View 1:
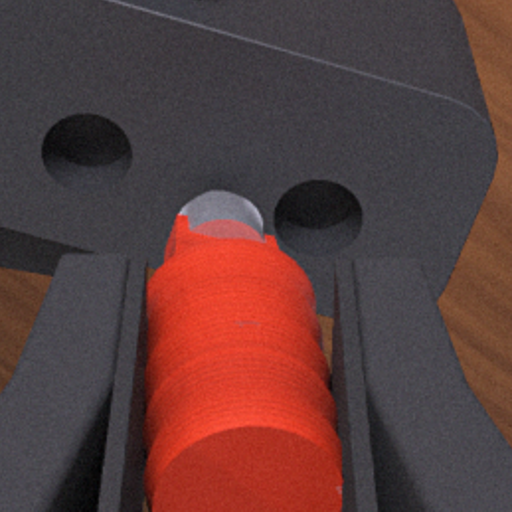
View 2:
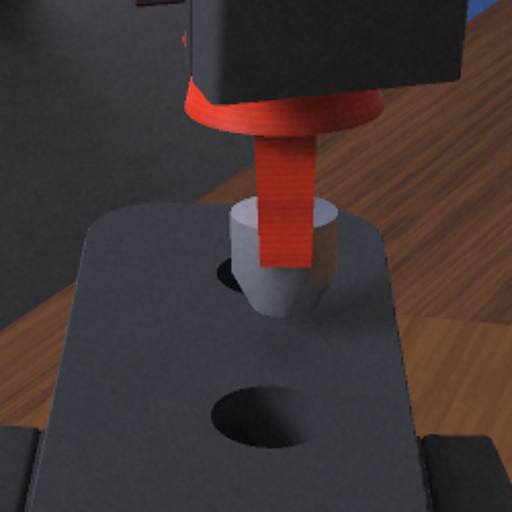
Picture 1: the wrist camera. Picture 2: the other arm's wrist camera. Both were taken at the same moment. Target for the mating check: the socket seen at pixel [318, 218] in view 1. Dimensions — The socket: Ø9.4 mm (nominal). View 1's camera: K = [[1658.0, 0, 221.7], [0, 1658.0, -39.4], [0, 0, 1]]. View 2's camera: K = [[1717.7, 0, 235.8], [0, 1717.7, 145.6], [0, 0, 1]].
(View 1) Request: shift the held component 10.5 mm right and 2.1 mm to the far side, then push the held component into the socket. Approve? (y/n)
No. Swing the held component's rear end 5° left, pivoting on its tip. Then make that move, and push it straight in.
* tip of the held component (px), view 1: (216, 214)
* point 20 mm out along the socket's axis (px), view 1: (325, 331)
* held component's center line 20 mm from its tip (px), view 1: (229, 328)
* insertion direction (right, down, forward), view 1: [0.02, -0.39, 0.92]
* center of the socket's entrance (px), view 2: (267, 273)
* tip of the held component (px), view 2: (284, 303)
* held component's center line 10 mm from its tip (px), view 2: (284, 194)
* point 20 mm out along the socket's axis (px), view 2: (272, 70)
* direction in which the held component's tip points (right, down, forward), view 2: [0.01, 0.95, 0.31]
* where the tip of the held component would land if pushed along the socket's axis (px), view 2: (283, 328)
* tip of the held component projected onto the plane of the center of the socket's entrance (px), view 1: (217, 202)
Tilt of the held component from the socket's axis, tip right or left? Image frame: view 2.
right
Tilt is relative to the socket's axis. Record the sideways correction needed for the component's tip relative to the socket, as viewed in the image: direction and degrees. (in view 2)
Left, 2°
